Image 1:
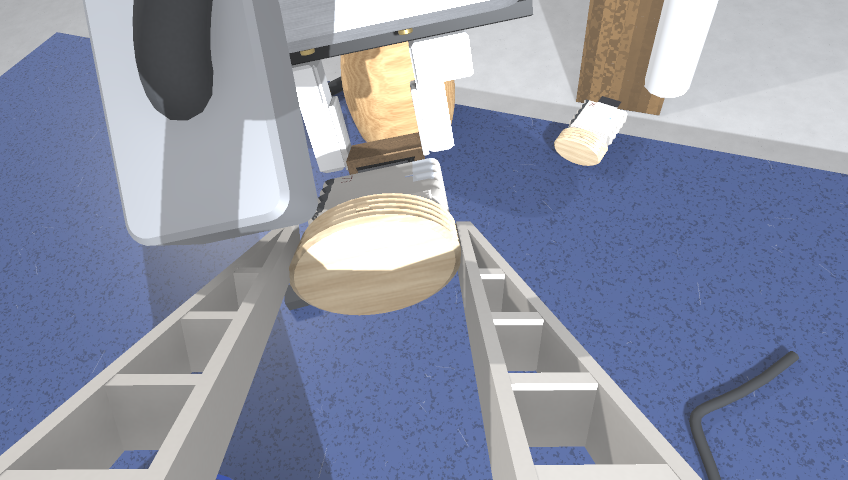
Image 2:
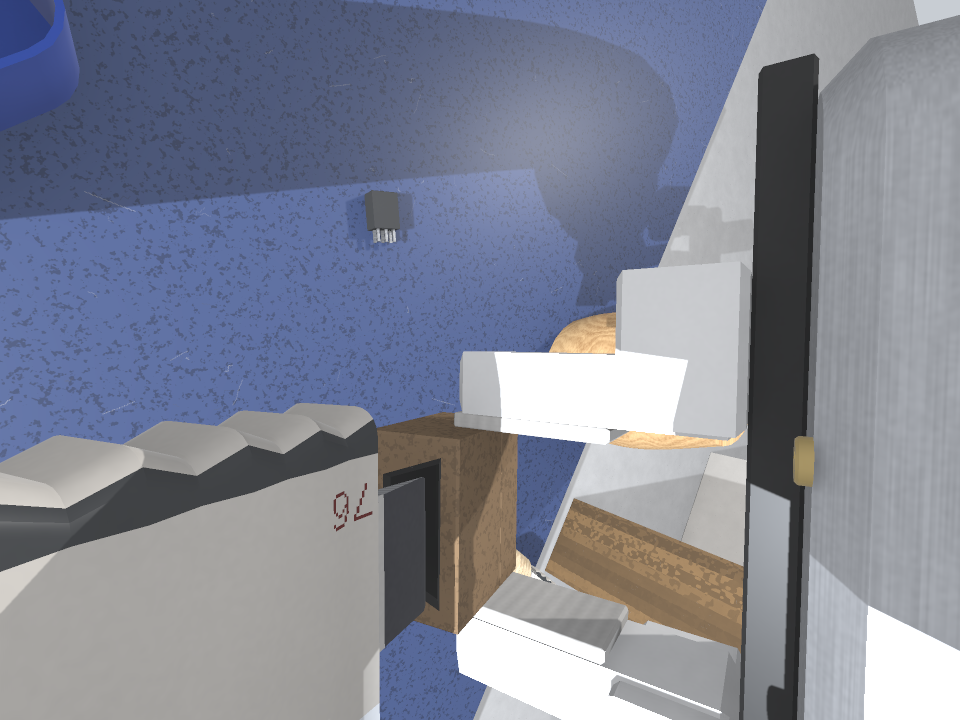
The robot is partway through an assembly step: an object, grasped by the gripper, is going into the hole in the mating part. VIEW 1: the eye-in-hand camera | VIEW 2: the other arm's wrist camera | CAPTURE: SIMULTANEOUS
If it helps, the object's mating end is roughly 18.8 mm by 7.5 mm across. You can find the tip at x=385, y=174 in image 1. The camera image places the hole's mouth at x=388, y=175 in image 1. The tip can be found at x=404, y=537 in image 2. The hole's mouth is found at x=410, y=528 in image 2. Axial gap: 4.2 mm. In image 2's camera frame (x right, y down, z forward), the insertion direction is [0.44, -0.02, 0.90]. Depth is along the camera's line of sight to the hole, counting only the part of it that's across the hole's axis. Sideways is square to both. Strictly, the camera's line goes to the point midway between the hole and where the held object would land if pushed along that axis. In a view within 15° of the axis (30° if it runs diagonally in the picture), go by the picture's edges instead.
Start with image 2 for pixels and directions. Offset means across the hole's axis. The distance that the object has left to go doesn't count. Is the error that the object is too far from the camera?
No
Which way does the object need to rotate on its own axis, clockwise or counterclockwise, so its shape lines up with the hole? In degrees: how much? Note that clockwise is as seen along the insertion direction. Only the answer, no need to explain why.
1° clockwise
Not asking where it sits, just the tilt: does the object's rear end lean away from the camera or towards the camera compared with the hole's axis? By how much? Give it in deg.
0°
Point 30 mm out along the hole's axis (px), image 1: x=385, y=203
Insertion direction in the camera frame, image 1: [-0.03, -0.43, 0.90]
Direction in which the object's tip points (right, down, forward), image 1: [-0.03, -0.43, 0.90]
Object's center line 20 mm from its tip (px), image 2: x=294, y=605
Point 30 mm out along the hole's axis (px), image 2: x=232, y=636
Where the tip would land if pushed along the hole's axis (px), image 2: x=420, y=527
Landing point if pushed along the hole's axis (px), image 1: x=385, y=170
